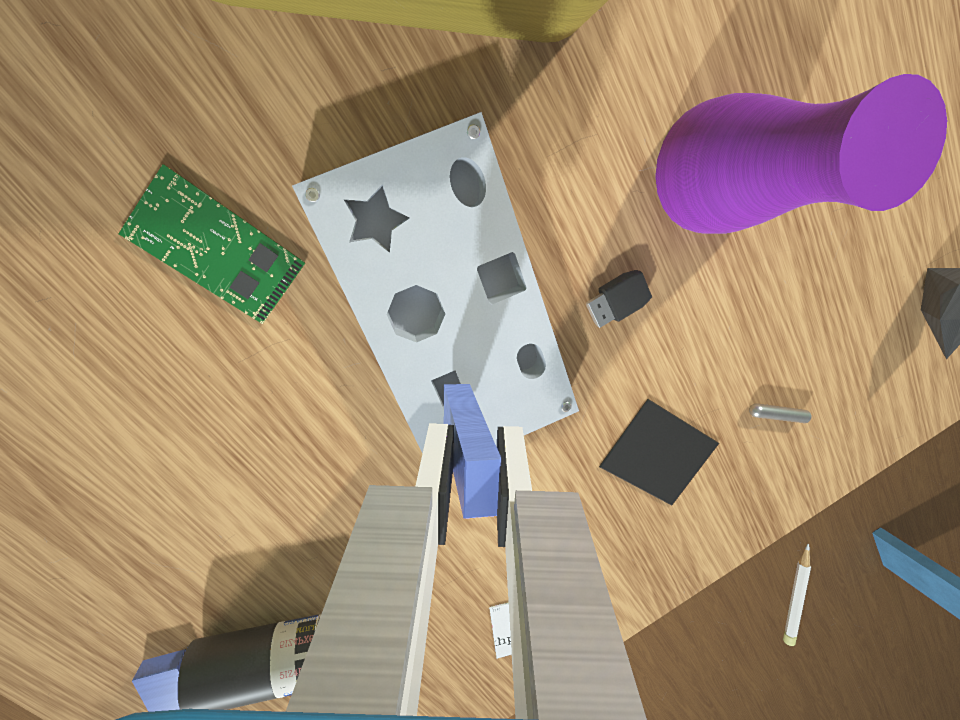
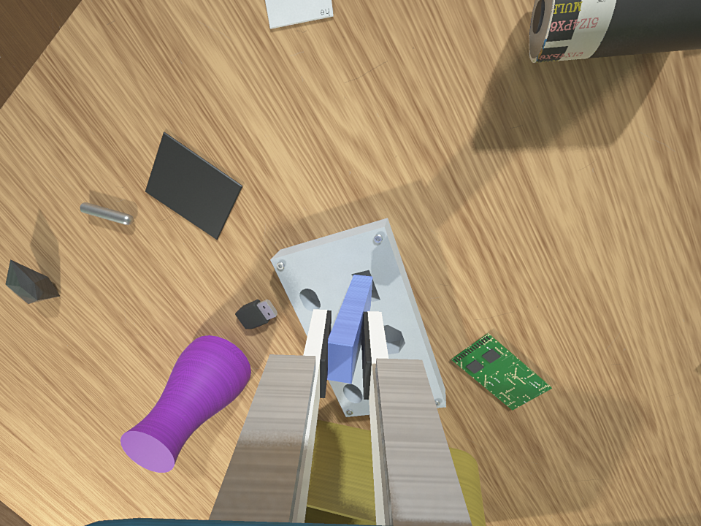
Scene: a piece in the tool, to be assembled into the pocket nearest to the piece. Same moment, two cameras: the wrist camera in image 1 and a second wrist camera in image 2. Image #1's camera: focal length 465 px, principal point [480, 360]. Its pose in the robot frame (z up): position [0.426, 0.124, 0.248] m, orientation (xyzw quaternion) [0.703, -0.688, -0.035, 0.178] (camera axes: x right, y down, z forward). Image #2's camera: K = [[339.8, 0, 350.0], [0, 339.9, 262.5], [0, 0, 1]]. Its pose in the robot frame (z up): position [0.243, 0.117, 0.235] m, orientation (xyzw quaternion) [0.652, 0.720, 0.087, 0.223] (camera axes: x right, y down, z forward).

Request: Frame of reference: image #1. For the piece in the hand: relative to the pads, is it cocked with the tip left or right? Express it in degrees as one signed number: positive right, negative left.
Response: -10
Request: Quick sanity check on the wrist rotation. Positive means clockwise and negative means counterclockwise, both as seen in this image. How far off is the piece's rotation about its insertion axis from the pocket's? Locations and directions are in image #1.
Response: 22°
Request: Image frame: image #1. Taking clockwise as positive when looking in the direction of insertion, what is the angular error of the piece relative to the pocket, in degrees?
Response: 22°
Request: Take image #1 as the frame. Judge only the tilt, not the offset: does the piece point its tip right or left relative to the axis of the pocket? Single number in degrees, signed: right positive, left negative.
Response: 1
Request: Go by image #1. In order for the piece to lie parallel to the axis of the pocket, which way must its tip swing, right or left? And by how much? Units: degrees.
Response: 1 degree left
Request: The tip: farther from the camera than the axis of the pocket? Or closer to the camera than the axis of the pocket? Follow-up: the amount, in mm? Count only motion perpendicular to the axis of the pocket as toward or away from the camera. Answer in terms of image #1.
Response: 2 mm farther
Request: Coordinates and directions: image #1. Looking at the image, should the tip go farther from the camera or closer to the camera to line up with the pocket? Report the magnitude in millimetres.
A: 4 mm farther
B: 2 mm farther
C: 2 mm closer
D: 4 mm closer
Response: C
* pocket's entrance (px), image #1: [452, 395]
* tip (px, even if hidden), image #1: [456, 406]
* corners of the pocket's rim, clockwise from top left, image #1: [430, 380], [455, 370], [472, 410], [448, 420]
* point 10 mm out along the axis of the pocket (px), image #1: [455, 404]
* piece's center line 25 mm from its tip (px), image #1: [464, 432]
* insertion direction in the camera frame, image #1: [-0.19, -0.30, 0.93]
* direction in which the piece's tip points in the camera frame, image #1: [-0.17, -0.31, 0.94]
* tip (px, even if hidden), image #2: [362, 291]
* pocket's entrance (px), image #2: [366, 287]
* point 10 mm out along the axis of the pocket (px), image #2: [363, 295]
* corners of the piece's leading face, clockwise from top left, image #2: [354, 274], [372, 276], [370, 306], [353, 304]
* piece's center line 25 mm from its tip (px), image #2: [355, 313]
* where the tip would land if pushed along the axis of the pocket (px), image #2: [364, 284]
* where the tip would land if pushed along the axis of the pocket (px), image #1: [453, 399]
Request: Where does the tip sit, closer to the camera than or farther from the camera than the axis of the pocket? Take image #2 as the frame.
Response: closer
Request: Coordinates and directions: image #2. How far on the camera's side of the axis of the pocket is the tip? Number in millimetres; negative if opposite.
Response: 1
